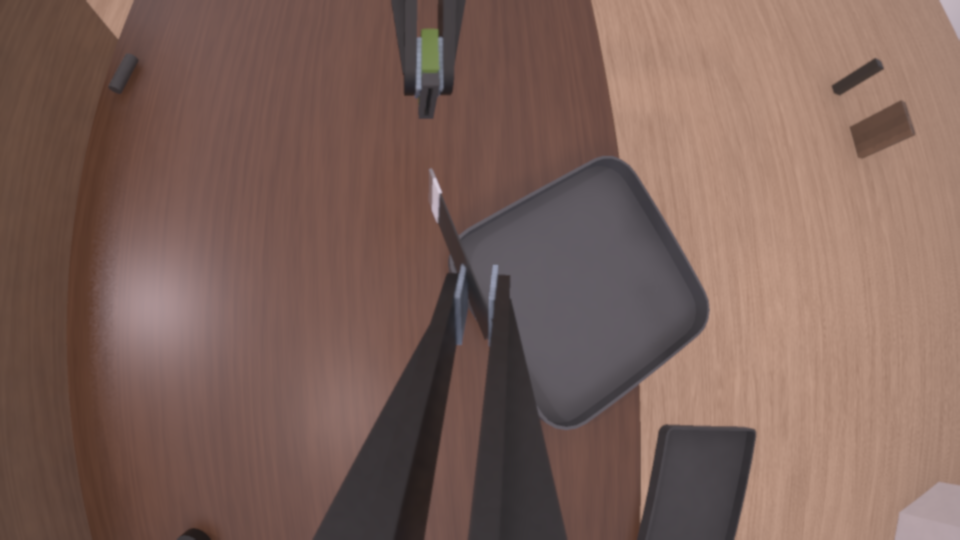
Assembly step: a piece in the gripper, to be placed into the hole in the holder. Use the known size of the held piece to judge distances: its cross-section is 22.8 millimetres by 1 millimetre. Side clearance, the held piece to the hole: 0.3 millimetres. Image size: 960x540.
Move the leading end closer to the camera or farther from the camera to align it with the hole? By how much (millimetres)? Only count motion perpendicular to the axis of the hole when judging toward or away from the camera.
4.8 mm closer
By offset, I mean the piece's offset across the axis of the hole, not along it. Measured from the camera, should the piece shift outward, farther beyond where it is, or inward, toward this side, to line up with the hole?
Inward
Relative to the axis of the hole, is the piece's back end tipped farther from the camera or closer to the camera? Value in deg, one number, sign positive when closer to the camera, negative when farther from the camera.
13
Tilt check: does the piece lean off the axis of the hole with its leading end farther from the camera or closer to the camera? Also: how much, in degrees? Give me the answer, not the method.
13° farther
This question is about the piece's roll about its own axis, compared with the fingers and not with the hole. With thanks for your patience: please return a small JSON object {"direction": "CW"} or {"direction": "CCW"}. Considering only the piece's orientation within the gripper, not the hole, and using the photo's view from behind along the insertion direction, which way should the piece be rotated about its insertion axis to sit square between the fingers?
{"direction": "CCW"}
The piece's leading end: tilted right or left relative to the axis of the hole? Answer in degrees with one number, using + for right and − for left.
-16
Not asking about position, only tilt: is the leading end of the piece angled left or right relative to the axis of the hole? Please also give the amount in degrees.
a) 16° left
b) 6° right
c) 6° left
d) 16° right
a
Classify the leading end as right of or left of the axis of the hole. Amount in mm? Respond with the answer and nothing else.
0.5 mm left
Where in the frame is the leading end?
x=430, y=185
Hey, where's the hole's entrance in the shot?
x=428, y=103
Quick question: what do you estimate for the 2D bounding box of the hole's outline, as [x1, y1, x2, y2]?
[424, 88, 433, 116]
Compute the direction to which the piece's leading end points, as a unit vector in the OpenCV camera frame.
[-0.38, -0.89, 0.26]
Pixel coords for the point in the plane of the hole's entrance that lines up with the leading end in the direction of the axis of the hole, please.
x=427, y=109
